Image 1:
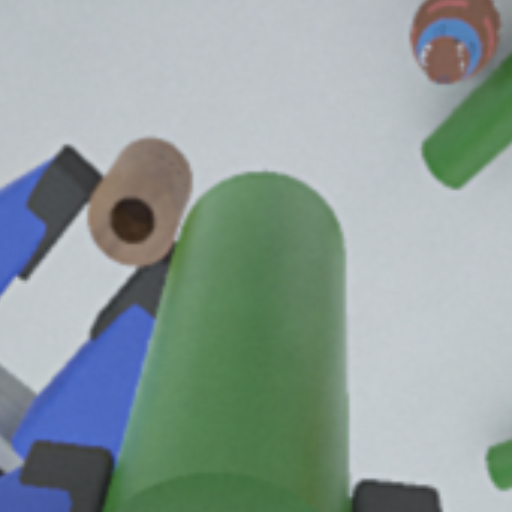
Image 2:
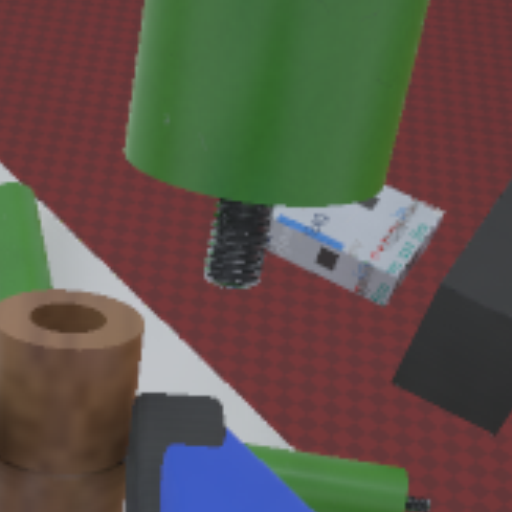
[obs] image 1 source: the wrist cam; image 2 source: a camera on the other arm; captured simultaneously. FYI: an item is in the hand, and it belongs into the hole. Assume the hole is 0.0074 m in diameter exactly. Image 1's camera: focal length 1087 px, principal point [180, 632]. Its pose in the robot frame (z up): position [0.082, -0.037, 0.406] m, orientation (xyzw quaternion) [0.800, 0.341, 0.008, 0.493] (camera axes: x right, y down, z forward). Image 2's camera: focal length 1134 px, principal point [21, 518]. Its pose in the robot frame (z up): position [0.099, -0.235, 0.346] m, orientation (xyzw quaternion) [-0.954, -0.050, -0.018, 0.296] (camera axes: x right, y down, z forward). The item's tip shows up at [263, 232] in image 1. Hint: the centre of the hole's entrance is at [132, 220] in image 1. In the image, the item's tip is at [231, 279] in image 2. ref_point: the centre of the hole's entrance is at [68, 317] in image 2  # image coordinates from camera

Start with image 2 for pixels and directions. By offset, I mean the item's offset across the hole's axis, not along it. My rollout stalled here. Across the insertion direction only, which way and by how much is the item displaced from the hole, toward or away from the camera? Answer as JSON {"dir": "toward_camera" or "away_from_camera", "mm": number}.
{"dir": "away_from_camera", "mm": 14}
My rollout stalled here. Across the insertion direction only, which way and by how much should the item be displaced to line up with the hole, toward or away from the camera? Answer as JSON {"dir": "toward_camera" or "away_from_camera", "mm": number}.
{"dir": "toward_camera", "mm": 14}
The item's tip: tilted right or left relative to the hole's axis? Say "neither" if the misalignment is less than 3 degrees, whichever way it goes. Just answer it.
neither
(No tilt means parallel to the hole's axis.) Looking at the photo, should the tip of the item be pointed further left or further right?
It should be pointed further right.
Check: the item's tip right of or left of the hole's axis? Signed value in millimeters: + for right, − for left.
+16
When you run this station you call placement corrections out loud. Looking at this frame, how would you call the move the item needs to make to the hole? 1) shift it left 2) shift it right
1
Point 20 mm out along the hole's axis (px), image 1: [111, 261]
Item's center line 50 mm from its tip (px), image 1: [246, 370]
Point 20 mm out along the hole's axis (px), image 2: [84, 98]
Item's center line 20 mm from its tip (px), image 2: [269, 77]
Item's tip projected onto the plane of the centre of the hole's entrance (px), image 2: [230, 281]
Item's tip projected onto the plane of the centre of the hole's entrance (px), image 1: [263, 231]
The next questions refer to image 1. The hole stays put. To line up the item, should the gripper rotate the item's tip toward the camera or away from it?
Rotate the tip 2° away from the camera.
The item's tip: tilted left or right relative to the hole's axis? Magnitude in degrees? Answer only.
Left, 1 degree
